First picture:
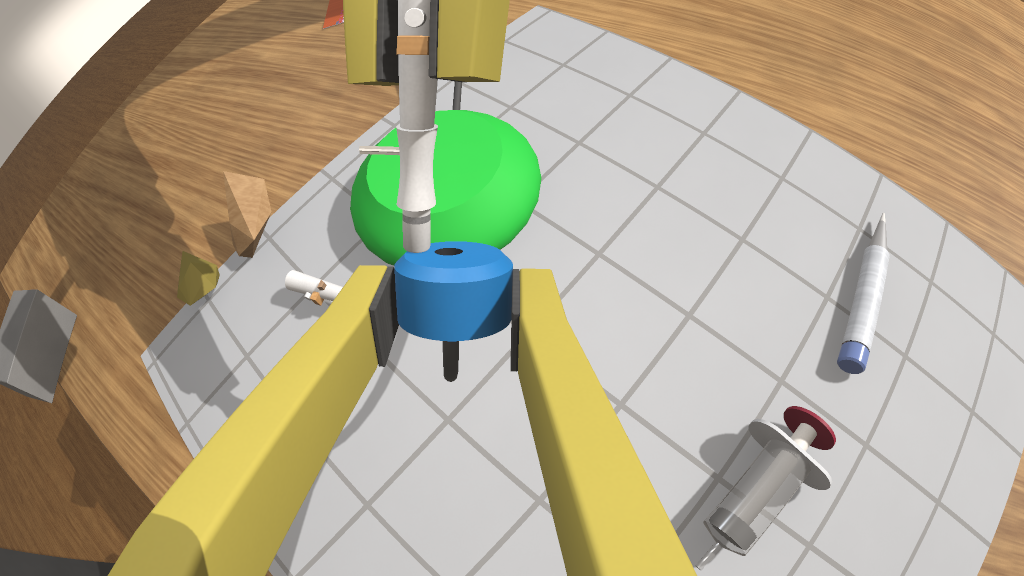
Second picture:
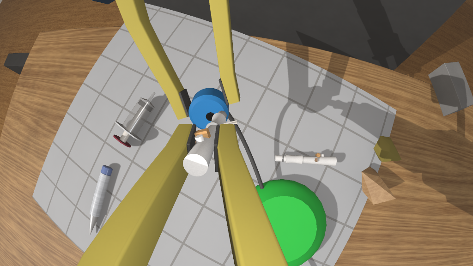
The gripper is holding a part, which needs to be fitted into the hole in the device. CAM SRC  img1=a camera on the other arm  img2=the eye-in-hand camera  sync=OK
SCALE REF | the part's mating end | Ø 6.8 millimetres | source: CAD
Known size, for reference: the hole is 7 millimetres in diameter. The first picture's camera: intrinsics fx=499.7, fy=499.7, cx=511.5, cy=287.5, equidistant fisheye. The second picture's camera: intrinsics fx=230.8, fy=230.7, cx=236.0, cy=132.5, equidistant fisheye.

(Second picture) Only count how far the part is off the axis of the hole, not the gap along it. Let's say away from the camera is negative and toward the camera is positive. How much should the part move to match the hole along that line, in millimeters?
-3 mm
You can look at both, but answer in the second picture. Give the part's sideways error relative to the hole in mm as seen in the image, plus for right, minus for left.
+8 mm
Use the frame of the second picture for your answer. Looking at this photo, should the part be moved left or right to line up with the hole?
It should be moved left.
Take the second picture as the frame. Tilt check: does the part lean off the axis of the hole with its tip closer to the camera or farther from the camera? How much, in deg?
8° farther
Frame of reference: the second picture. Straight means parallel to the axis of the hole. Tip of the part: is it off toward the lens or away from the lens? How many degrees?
Away from the lens, 8°
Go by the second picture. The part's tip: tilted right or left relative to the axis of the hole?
right
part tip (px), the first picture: [416, 247]
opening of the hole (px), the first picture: [448, 251]
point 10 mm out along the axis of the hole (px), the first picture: [448, 211]
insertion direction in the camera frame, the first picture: [-0.02, 0.94, 0.34]
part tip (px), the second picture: [222, 115]
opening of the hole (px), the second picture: [210, 116]
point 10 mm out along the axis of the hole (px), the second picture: [209, 123]
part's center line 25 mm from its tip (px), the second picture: [215, 127]
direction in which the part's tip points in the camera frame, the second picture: [0.10, -0.37, 0.92]
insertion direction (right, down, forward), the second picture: [-0.01, -0.52, 0.86]
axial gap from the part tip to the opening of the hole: 1 mm
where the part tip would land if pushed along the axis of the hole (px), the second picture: [222, 114]
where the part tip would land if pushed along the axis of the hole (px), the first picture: [416, 250]
